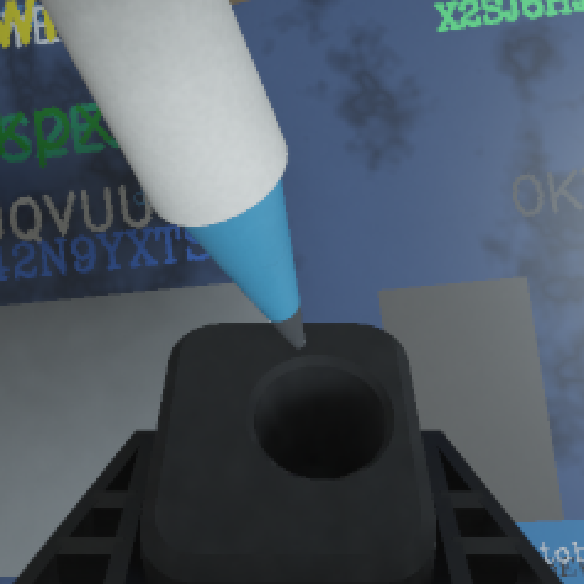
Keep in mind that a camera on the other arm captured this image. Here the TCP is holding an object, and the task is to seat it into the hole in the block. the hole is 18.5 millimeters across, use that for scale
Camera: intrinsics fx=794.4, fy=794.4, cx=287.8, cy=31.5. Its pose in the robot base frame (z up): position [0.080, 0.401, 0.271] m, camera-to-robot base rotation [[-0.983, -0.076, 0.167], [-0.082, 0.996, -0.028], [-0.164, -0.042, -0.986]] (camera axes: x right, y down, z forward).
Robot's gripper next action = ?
Swing the object's rear end 17° to the right and 8° away from the viewer, pivoting on its leading end. Shift the object 0.29 cm to the right and 0.43 cm away from the viewer. Then guide it straight in.
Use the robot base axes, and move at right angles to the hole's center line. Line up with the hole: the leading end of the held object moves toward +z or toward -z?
-z
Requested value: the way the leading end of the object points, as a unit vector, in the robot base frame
[-0.27, 0.77, -0.58]
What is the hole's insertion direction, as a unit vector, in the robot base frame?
[0.00, 0.90, -0.45]
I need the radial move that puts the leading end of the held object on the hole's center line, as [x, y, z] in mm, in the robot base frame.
[-2.3, -2.1, -4.2]
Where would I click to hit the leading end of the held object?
[299, 343]
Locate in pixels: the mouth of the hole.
[320, 412]
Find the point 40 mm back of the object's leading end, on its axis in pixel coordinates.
[183, 97]
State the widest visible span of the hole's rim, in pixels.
133 px
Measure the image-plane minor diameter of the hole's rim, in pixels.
113 px
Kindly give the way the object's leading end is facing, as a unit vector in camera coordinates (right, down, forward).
[0.29, 0.81, 0.51]
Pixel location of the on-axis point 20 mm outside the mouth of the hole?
[322, 301]
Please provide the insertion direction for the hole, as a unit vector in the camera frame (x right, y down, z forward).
[0.00, 0.91, 0.41]
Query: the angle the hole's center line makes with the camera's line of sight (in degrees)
40°
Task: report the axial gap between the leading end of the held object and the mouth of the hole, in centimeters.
1.72 cm
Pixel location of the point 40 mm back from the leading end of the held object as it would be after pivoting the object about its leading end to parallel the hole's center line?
[301, 56]
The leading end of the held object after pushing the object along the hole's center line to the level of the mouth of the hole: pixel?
[298, 439]
